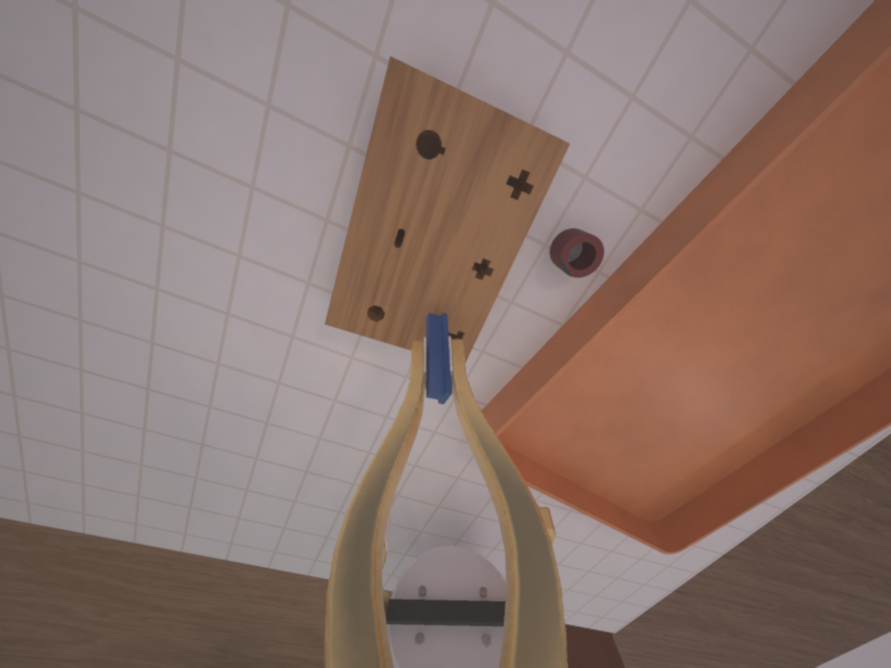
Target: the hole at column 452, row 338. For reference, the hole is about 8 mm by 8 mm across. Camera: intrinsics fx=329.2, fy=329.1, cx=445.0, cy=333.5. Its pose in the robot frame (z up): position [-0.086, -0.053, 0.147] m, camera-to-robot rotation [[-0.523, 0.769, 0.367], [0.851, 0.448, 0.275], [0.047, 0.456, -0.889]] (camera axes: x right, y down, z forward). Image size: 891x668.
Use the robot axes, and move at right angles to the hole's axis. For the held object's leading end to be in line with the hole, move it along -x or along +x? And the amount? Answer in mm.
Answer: 5 mm +x

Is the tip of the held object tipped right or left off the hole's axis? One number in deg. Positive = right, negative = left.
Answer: +2

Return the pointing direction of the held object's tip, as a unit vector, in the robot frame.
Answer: [-0.29, -0.17, -0.94]

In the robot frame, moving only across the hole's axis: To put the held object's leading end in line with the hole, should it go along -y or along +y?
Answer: +y

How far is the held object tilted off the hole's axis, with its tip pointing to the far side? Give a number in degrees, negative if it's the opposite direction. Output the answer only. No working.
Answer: -20

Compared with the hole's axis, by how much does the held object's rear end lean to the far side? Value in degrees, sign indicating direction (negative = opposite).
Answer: +20

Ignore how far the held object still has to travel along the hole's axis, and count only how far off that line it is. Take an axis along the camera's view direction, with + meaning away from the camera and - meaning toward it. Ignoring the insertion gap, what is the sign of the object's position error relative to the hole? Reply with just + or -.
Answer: -

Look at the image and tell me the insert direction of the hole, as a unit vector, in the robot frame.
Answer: [0.00, 0.00, -1.00]

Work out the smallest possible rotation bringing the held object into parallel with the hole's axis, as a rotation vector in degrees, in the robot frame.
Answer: [10, -17, 0]
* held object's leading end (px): (435, 317)
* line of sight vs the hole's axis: 28 deg
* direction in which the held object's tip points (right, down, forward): [-0.04, -0.73, 0.68]
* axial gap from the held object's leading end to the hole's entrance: 2 mm
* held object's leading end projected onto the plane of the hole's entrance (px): (435, 315)
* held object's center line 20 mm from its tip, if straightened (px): (436, 340)
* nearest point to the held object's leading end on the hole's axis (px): (452, 340)
